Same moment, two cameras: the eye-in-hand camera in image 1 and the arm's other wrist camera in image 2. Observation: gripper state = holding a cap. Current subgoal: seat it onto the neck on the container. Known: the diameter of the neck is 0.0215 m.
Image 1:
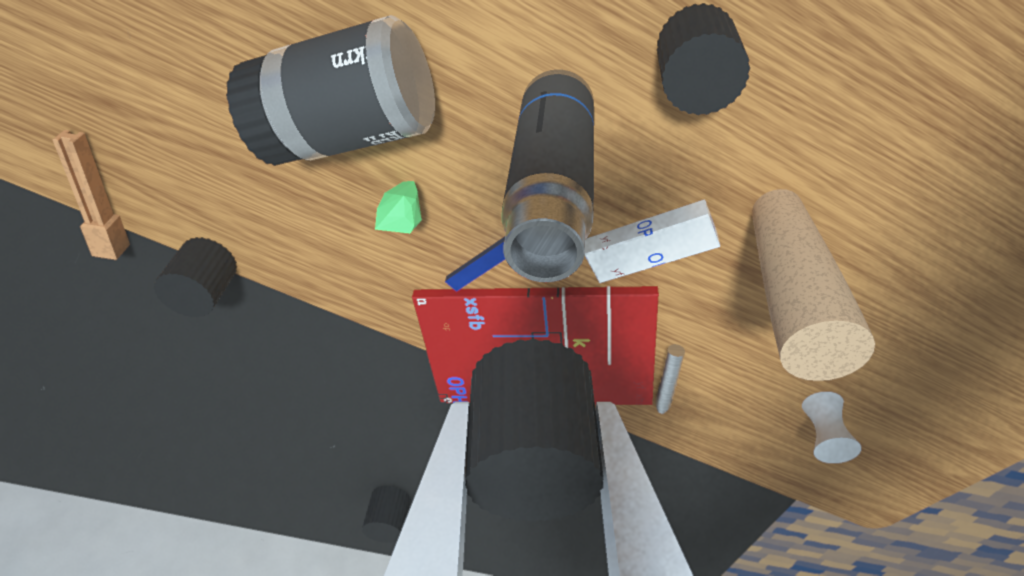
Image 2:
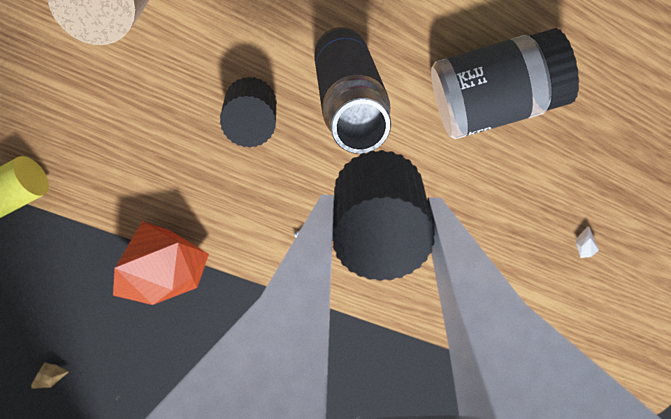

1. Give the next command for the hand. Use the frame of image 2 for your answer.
Swing the cap's back end 5° to the right, pivoting on its leading end. Then push it straight on.
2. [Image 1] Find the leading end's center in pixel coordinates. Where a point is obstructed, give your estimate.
(531, 380)
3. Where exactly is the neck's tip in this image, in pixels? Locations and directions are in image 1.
(543, 252)
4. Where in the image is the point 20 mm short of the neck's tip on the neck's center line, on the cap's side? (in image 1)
(538, 304)
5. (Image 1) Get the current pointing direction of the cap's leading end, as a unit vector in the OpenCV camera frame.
[0.00, -0.67, 0.74]
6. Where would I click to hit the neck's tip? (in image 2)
(361, 127)
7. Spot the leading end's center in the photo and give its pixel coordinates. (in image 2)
(378, 190)
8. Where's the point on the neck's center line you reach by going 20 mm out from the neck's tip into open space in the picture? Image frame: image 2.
(368, 152)
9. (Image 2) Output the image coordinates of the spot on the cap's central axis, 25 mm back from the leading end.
(383, 239)
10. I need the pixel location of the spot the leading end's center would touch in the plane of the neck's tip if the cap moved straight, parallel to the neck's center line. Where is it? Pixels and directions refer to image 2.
(361, 127)
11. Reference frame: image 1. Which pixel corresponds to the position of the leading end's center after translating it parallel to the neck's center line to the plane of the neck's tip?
(543, 252)
